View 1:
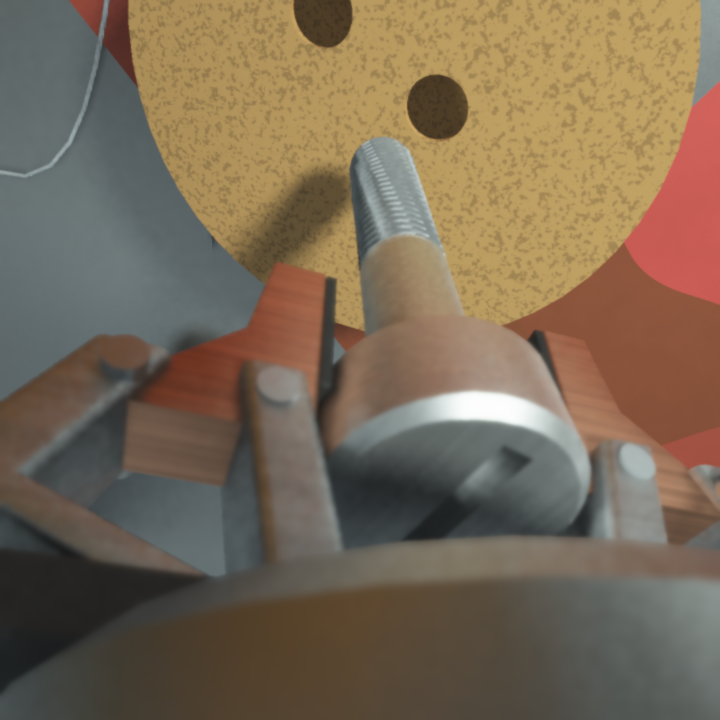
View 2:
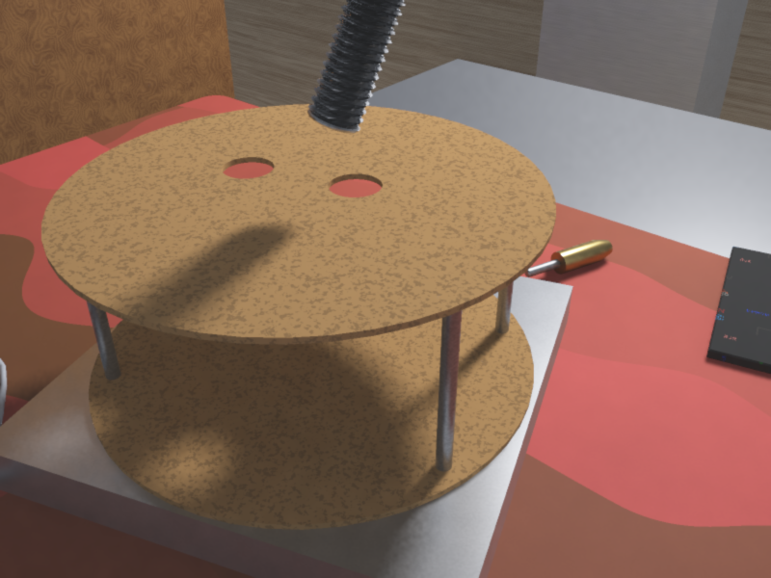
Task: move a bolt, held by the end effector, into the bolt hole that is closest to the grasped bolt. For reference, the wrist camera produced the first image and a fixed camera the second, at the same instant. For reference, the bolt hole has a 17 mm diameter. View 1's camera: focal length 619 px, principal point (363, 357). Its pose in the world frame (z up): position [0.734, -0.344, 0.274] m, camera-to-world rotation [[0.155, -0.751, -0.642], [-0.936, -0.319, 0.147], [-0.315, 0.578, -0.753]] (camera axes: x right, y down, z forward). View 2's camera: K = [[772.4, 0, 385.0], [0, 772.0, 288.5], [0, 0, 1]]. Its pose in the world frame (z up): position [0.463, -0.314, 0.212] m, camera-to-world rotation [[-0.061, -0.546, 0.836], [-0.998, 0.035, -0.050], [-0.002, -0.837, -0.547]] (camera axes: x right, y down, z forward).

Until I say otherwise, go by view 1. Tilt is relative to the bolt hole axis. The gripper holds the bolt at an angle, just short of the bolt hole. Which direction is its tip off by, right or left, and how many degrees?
Left, 21.3 degrees

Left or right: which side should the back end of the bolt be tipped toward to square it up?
Left

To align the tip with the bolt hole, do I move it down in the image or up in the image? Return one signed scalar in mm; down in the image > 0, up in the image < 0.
-8.1

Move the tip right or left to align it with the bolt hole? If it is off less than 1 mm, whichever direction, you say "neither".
right
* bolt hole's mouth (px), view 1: (436, 109)
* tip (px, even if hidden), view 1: (381, 167)
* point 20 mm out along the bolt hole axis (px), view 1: (417, 132)
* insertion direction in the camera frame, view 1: [0.31, -0.58, 0.75]
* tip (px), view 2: (332, 122)
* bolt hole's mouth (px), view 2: (355, 185)
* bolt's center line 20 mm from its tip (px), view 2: (356, 54)
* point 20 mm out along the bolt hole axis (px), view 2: (353, 123)
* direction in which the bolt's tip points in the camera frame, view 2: [-0.35, 0.83, 0.43]
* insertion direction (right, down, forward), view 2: [0.00, 0.84, 0.55]
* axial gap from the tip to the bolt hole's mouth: 24.2 mm
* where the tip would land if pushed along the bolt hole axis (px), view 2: (335, 199)
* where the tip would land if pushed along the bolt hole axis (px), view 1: (407, 137)

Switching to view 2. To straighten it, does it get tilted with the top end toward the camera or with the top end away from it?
Top toward
